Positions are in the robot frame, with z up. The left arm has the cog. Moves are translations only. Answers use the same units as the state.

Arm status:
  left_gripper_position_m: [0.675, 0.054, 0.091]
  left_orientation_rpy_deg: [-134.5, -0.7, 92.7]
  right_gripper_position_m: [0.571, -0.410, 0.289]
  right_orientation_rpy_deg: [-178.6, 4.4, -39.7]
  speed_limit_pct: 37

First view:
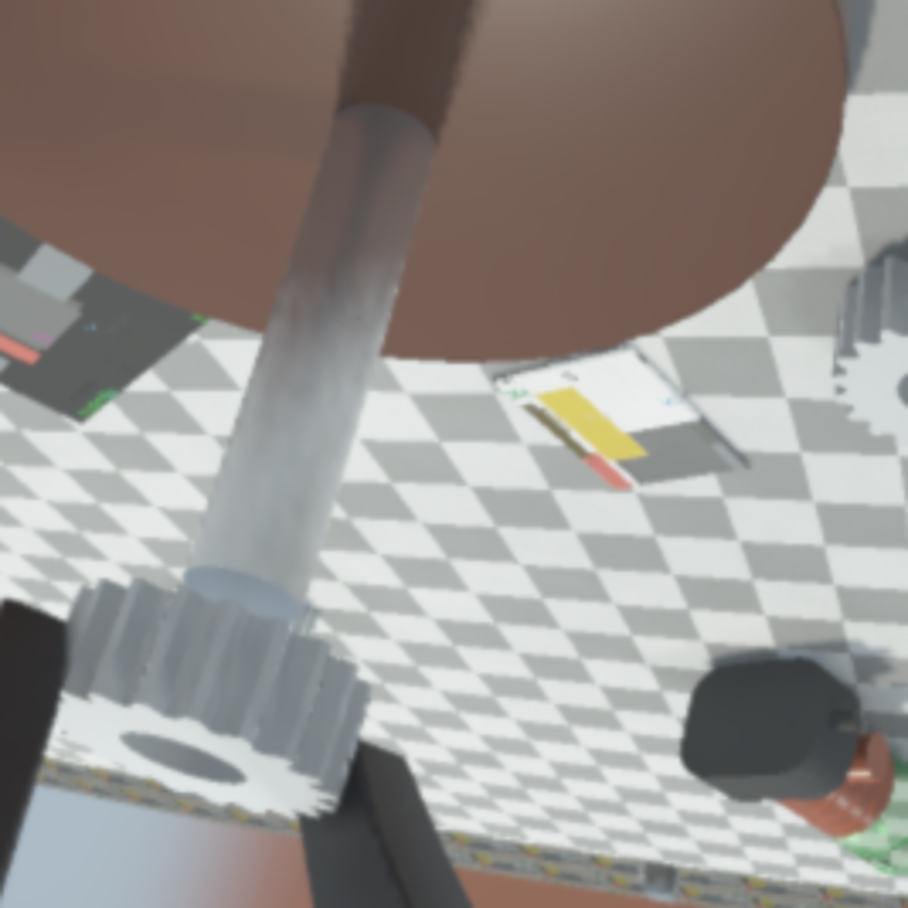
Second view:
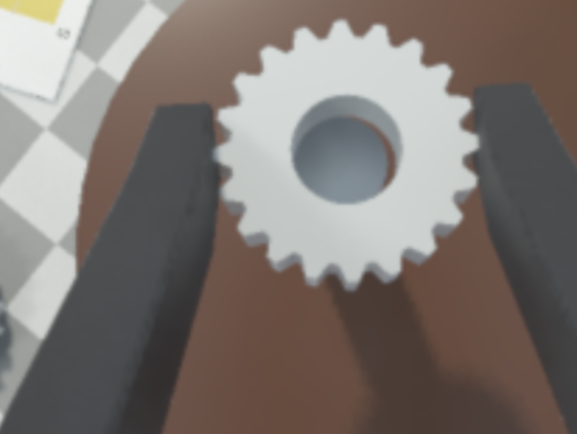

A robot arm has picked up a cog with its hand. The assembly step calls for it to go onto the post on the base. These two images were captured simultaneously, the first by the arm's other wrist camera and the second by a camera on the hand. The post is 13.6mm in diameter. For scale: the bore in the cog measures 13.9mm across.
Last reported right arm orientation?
[-178.6, 4.4, -39.7]
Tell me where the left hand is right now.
[0.675, 0.054, 0.091]
